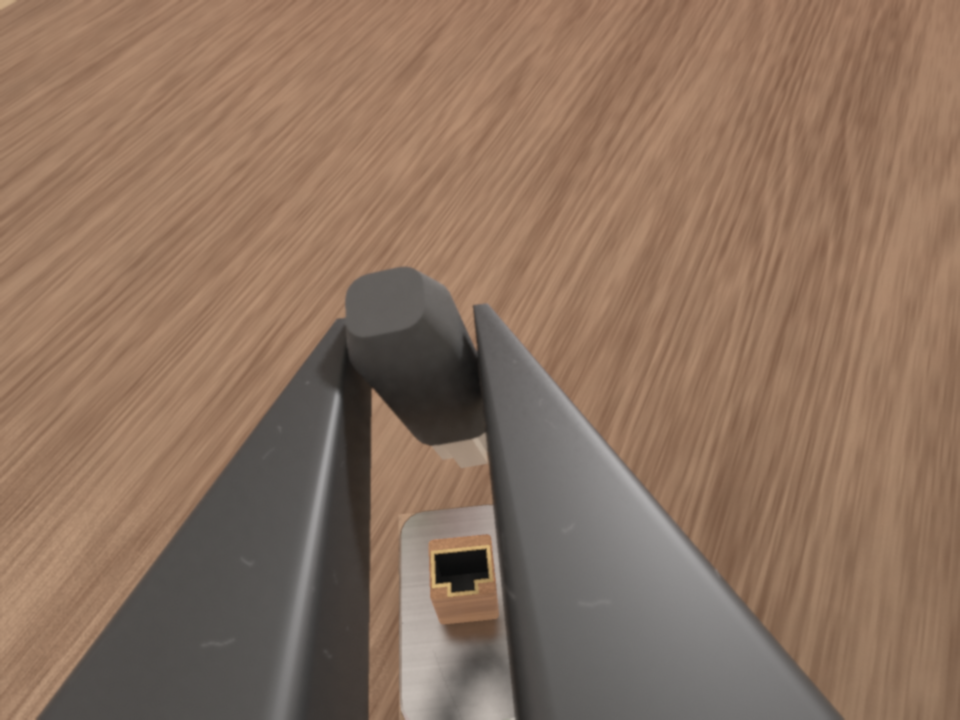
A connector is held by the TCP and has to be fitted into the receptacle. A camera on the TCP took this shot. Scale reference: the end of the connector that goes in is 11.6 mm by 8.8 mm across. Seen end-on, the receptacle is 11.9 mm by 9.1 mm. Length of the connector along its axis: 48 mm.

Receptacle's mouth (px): (461, 566)
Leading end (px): (471, 438)
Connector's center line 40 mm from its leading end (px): (405, 333)
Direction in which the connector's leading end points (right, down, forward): [0.20, 0.45, 0.87]
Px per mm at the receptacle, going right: 4.5
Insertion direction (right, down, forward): [0.05, 0.62, 0.78]
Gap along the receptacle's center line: 36.2 mm
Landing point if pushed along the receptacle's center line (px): (482, 519)
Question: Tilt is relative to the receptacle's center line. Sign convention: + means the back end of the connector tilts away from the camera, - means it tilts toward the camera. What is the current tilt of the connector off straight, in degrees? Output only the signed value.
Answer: -9
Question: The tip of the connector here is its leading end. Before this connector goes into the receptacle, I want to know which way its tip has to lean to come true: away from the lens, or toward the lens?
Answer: Toward the lens
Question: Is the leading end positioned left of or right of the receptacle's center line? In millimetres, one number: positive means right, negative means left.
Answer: 6.5
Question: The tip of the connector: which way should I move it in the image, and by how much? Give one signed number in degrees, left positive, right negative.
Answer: 10°
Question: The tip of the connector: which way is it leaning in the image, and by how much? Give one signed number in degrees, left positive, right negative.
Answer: -10°
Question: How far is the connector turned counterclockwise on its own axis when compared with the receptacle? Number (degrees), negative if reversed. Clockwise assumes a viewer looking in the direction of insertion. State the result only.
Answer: 0
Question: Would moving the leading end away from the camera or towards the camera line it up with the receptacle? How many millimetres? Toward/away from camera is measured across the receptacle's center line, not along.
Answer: Towards, 9.9 mm
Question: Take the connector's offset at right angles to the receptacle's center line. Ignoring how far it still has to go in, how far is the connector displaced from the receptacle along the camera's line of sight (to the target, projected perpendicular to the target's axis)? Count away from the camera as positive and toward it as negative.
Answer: +9.9 mm
